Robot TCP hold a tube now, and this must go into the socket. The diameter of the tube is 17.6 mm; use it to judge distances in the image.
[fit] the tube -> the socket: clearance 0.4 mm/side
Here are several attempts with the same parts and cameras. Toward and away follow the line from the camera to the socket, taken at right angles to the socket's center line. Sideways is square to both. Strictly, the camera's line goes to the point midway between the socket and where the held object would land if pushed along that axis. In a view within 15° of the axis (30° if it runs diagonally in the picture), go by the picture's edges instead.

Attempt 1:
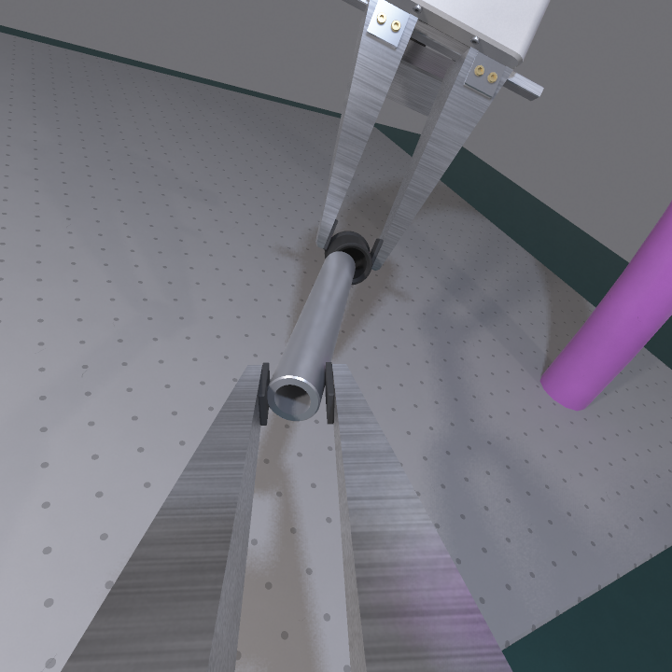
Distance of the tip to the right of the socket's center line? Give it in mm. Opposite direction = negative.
-6.3
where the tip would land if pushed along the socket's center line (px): (339, 265)

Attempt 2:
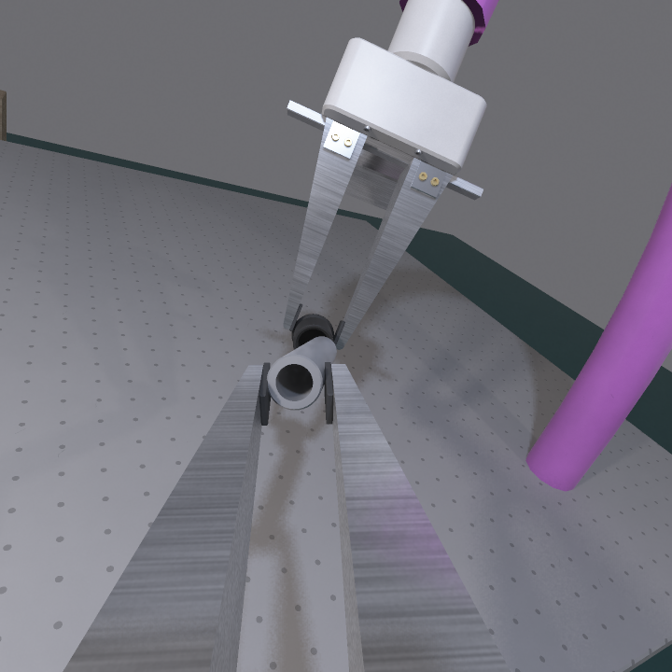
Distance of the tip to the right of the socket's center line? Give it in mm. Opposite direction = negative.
4.4
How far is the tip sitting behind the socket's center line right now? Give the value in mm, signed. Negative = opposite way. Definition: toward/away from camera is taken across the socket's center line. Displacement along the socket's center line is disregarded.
2.1
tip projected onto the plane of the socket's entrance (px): (321, 347)

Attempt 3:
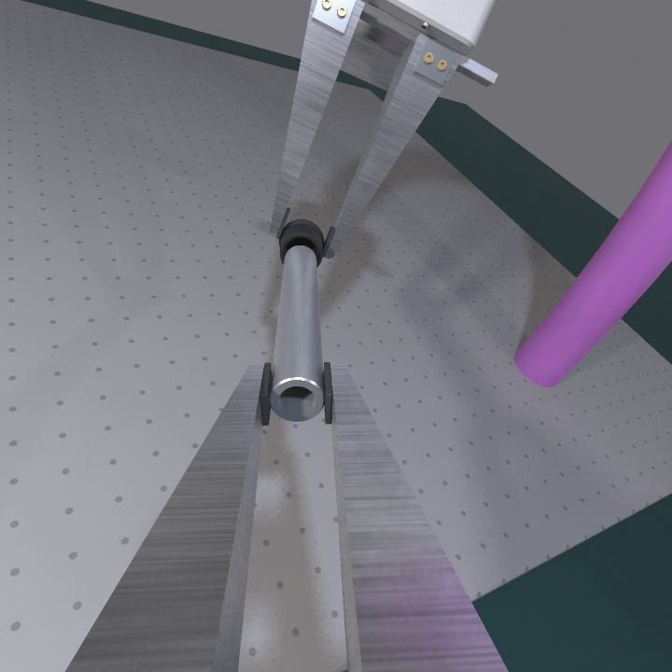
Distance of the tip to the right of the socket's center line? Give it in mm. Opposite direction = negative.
-0.4
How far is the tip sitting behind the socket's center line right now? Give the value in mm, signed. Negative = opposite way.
0.0
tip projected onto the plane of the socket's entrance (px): (300, 254)

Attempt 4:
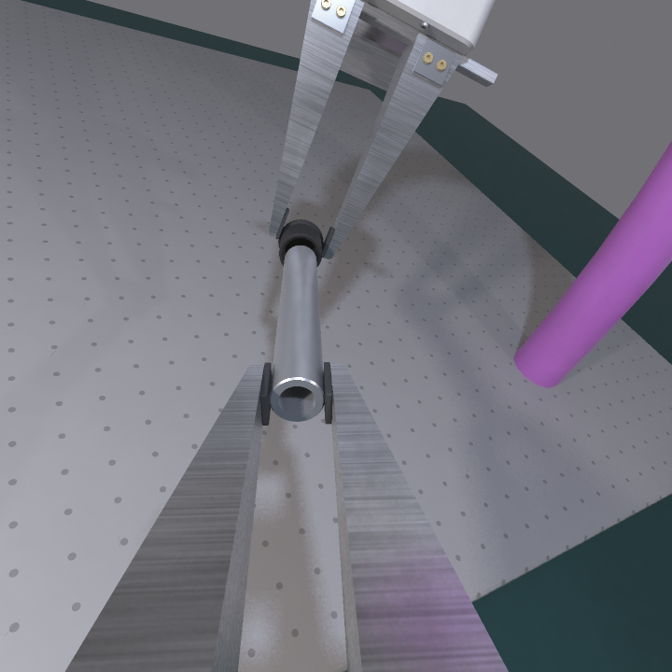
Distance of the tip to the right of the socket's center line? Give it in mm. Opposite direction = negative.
0.0
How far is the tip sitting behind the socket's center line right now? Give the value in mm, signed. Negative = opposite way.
0.0
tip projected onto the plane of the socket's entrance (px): (300, 254)

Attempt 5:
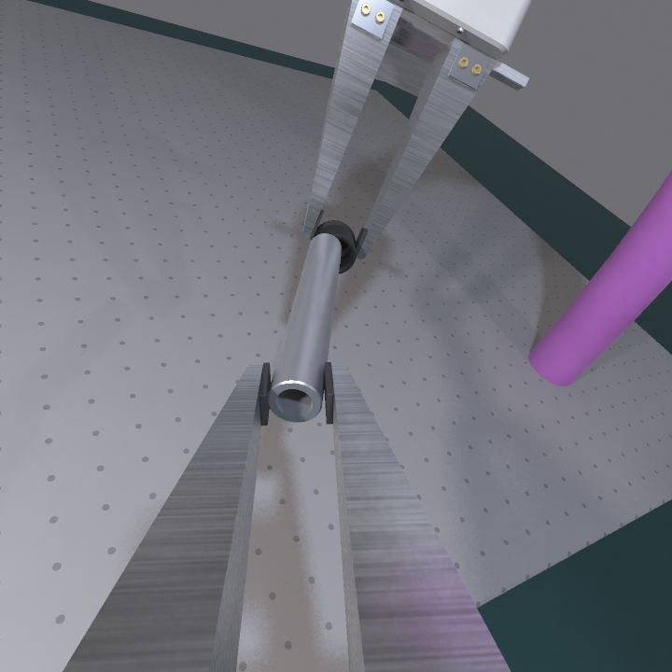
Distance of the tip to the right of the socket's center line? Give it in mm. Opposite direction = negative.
-5.0
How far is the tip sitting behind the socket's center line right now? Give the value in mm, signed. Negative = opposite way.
-9.4
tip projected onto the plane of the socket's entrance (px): (324, 240)

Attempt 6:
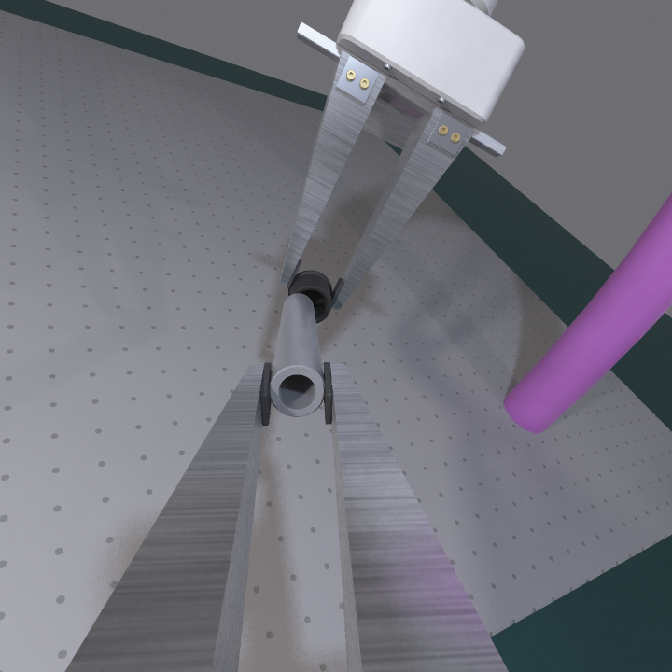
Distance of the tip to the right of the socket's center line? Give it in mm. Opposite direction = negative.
-7.0
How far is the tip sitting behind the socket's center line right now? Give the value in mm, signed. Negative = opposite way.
-0.2
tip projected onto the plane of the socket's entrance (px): (298, 305)

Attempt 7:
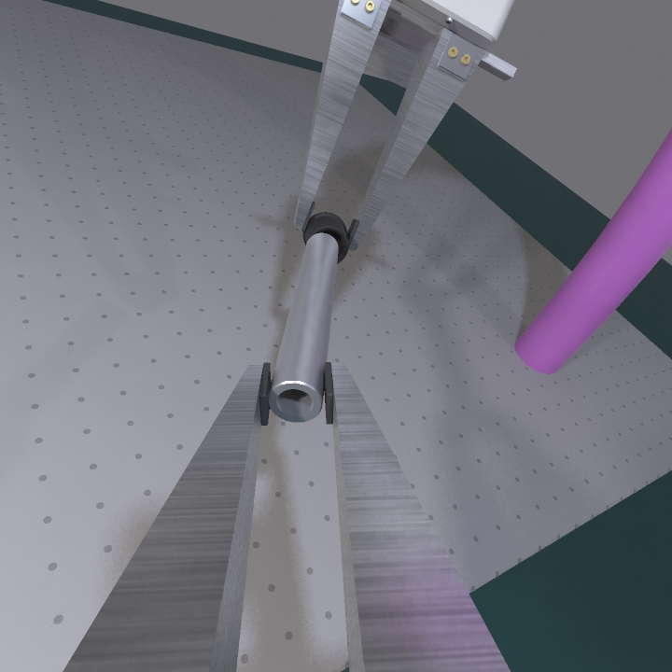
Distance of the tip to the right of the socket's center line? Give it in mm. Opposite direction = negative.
-3.3
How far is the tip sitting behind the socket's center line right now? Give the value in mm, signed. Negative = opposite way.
-5.7
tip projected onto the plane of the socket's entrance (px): (320, 238)

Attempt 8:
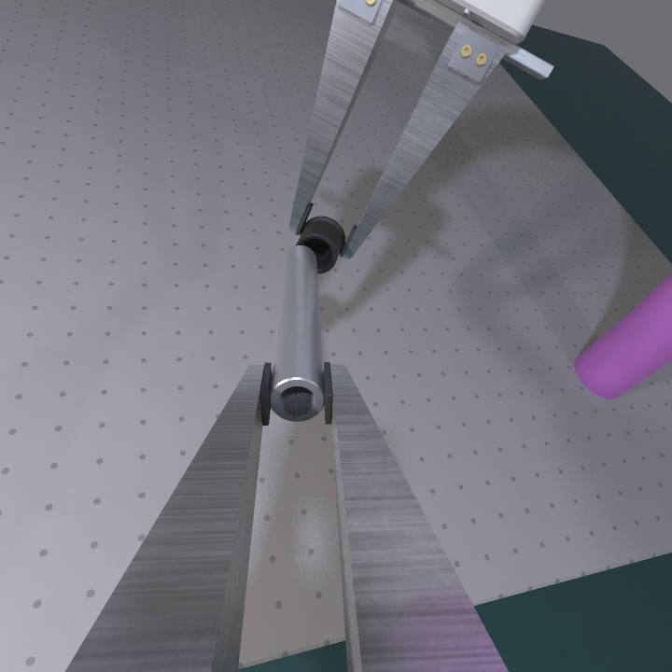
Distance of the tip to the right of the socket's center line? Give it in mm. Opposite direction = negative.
-6.1
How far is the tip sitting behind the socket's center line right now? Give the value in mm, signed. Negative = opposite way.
3.0
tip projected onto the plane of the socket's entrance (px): (303, 254)
